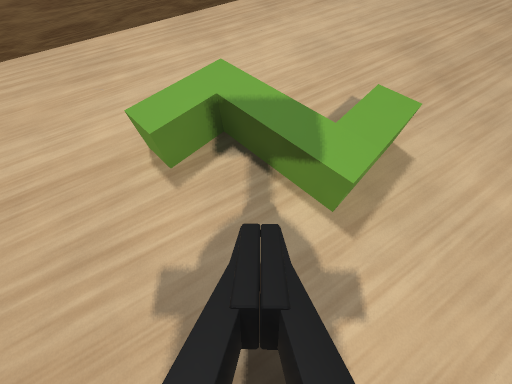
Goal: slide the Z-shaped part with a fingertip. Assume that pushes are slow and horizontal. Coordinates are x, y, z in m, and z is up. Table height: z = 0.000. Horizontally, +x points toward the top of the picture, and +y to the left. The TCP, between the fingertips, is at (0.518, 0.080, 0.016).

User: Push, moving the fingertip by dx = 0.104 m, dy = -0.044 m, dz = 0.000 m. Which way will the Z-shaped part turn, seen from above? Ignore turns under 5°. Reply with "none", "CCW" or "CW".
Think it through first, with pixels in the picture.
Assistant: The push goes from (260, 240) to (320, 96).
In the picture, it goes mostly up.
The center of mass is at (271, 127).
The push's line passes right of the center of mass.
Pushing up, right of the center of mass, turns it counterclockwise.
Answer: CCW
